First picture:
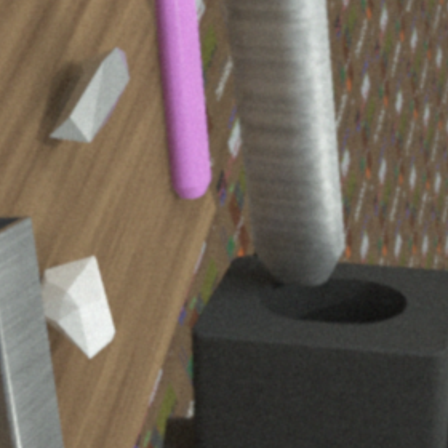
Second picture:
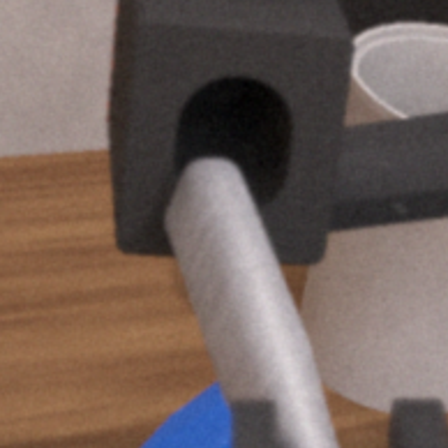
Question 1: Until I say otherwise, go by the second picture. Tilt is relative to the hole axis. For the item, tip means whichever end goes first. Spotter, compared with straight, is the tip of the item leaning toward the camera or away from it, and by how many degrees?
Toward the camera, 7°

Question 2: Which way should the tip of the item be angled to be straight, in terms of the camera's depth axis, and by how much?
Away from the camera, 7°

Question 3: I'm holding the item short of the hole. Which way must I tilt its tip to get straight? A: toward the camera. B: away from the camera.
B

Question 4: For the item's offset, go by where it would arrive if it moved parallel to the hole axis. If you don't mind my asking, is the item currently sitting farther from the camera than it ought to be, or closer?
farther

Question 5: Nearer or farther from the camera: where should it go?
nearer

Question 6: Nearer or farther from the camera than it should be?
farther

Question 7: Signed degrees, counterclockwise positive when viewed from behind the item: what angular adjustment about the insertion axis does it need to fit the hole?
+16

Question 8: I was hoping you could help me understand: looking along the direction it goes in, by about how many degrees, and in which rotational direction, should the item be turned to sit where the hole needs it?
16° counterclockwise

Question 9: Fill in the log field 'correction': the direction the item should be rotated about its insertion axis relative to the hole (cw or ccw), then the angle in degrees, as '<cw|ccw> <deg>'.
ccw 16

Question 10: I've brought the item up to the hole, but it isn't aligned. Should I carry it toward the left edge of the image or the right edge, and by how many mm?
The right edge, 5 mm

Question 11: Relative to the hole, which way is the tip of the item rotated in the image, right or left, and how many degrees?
Left, 5 degrees
